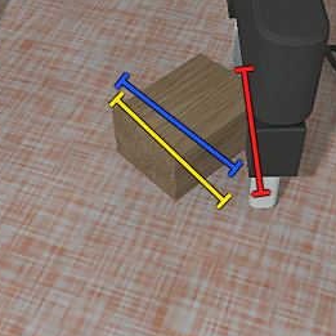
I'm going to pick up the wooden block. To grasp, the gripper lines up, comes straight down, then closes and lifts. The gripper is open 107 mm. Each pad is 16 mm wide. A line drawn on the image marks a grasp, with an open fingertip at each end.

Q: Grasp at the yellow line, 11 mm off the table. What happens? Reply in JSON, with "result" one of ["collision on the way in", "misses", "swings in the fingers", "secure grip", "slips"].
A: {"result": "secure grip"}
